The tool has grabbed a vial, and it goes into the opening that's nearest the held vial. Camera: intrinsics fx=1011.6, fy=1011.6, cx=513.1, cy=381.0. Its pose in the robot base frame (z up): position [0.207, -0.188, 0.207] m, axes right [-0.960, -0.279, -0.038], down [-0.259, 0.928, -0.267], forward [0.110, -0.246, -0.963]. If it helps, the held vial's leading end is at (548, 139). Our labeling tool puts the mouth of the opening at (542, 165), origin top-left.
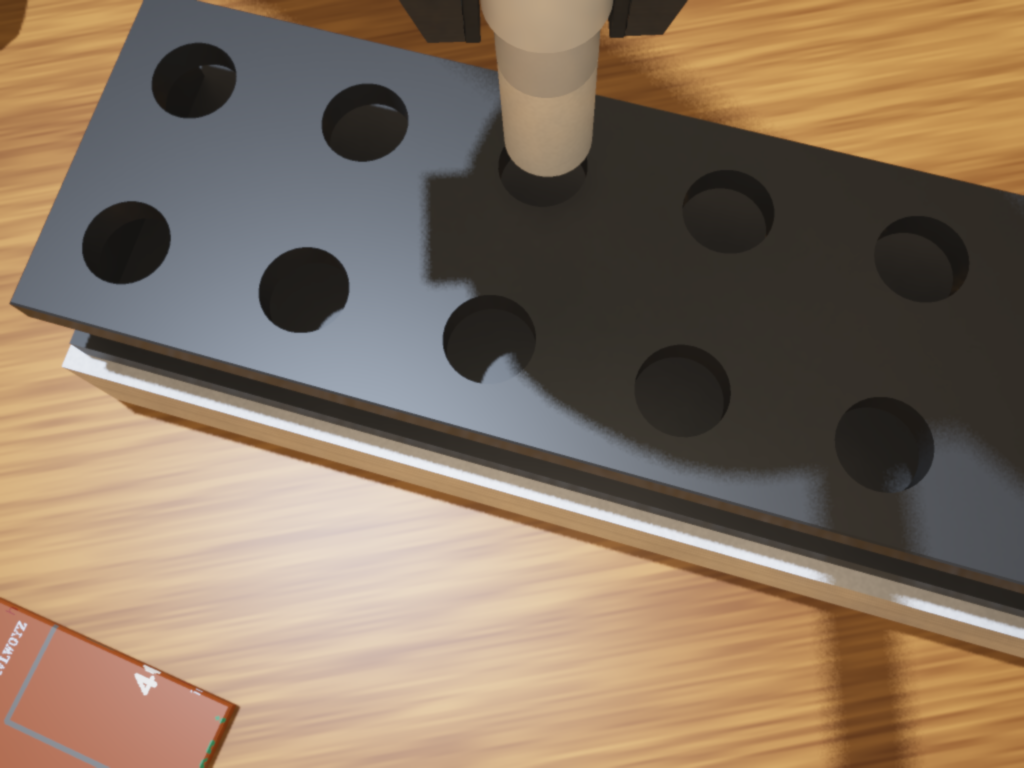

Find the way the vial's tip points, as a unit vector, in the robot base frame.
[0.00, 0.00, -1.00]
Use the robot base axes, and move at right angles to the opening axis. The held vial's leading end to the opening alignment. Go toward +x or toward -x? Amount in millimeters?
+x, 0.6 mm
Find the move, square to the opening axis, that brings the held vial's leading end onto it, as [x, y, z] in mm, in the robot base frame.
[0.6, 1.7, 0.0]
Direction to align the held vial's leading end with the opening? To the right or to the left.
Left
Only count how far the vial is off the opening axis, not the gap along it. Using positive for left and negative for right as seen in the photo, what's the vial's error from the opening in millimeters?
-1.0 mm
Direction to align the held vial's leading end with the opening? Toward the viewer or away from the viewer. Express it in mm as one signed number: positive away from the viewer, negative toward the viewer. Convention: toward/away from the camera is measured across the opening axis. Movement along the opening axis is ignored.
-1.5
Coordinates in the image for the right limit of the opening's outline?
(587, 164)
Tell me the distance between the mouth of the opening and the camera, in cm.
19.2 cm
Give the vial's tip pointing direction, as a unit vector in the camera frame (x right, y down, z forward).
[0.04, 0.27, 0.96]
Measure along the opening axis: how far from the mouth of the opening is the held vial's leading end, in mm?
7.0 mm
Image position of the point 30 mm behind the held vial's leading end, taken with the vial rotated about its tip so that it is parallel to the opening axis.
(547, 40)
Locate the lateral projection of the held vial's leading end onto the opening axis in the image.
(542, 147)
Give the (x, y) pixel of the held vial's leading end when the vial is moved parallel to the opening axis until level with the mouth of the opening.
(548, 158)
